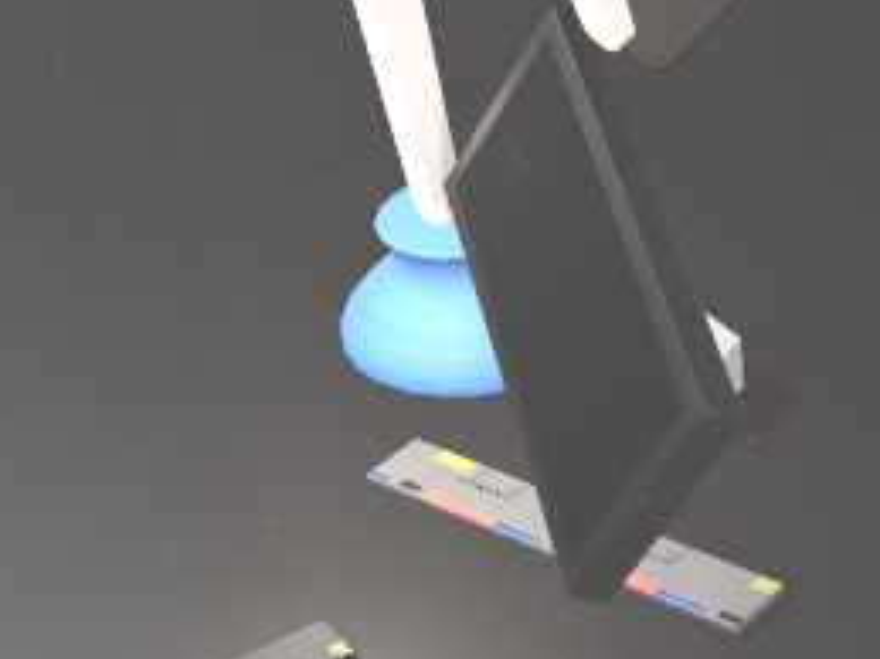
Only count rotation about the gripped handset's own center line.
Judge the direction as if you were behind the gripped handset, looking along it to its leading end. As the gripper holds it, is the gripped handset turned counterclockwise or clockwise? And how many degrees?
clockwise, 11°

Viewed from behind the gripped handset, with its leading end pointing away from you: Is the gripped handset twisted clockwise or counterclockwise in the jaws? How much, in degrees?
clockwise, 11°

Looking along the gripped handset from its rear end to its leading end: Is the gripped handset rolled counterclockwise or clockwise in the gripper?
clockwise

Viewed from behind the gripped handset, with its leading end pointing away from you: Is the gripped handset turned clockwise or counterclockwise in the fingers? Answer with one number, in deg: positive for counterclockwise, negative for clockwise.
-11
